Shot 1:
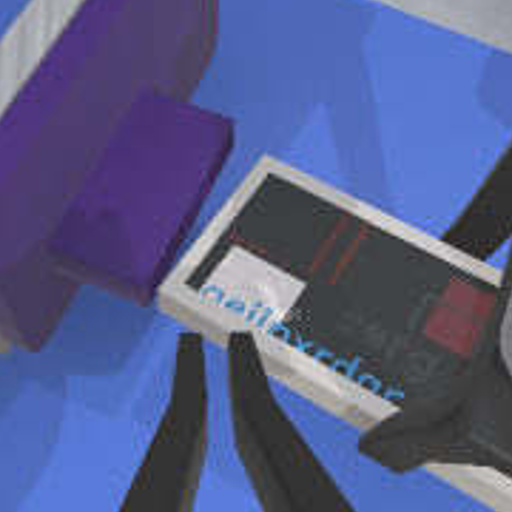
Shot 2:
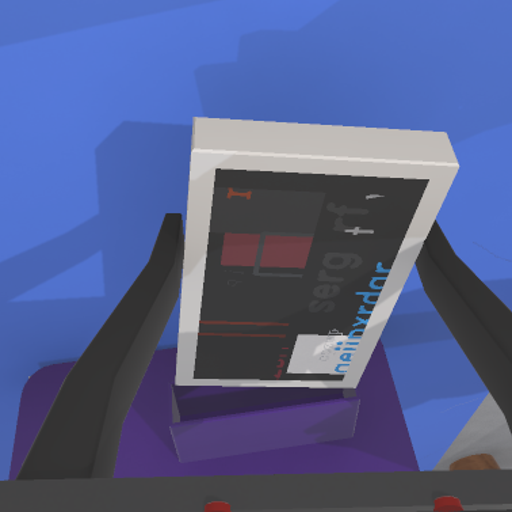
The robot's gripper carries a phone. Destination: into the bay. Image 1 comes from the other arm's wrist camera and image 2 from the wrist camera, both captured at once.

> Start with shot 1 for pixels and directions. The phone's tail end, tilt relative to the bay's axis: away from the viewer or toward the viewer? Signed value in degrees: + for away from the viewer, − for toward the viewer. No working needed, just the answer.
-3.9

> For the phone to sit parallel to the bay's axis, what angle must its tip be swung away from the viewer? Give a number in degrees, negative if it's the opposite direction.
-3.9

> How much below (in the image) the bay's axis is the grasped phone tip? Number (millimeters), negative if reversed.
2.7

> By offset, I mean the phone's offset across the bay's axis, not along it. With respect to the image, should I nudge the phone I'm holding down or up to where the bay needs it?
up

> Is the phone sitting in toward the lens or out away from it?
out

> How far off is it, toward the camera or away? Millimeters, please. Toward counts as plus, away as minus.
-2.0 mm

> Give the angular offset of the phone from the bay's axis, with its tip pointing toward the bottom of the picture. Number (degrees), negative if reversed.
-7.3

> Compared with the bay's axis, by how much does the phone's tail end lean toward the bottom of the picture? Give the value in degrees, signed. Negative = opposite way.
7.3

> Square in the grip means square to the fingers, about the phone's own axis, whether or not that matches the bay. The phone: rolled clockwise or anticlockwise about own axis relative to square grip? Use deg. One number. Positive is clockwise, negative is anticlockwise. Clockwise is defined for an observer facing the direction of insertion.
-1.4

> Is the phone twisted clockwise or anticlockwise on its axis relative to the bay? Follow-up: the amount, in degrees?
clockwise, 5.2°

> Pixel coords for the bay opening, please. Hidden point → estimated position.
(193, 210)

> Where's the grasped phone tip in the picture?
(212, 227)

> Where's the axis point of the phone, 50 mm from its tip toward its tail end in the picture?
(369, 312)

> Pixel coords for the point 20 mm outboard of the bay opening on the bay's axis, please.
(257, 234)

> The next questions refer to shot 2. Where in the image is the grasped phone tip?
(265, 370)

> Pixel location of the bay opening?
(263, 390)

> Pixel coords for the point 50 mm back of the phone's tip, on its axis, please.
(288, 282)

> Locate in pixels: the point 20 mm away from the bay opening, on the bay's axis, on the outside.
(261, 361)

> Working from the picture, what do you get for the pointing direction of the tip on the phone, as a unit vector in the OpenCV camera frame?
[-0.12, 0.75, 0.65]

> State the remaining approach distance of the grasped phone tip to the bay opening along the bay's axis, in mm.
6.7 mm

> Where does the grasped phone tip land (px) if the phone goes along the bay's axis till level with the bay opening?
(266, 380)

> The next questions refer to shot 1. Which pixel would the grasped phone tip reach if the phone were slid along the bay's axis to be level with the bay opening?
(191, 219)
